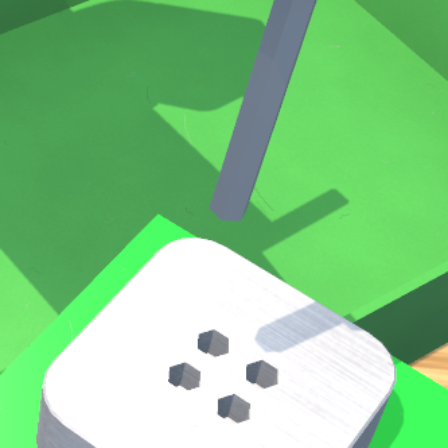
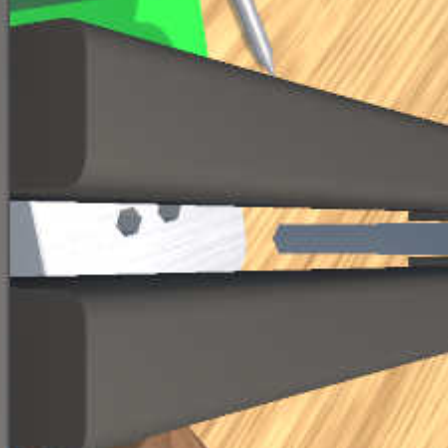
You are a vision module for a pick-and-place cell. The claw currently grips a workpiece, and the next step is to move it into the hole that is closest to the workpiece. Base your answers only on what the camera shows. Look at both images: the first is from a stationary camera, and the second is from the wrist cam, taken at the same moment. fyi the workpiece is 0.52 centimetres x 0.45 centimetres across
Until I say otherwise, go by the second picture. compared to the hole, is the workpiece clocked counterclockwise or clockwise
clockwise
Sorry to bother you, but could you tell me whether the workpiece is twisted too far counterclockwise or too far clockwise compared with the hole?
Clockwise
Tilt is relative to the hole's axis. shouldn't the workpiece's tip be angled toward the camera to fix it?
yes
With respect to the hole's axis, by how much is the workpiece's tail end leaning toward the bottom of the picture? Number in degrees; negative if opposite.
-6
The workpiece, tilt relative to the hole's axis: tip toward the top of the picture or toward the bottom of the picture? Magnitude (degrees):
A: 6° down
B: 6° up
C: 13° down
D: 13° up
A
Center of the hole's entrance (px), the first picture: [184, 376]
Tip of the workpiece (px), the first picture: [227, 210]
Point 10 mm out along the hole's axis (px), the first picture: [194, 337]
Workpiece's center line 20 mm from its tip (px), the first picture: [264, 95]
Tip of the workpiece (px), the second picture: [283, 238]
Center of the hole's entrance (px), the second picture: [129, 221]
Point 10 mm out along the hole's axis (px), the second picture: [168, 227]
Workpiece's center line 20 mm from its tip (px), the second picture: [381, 238]
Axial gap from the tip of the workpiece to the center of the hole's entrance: 37.0 mm
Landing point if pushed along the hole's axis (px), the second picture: [127, 215]
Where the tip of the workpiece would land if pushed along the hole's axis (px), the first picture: [188, 371]
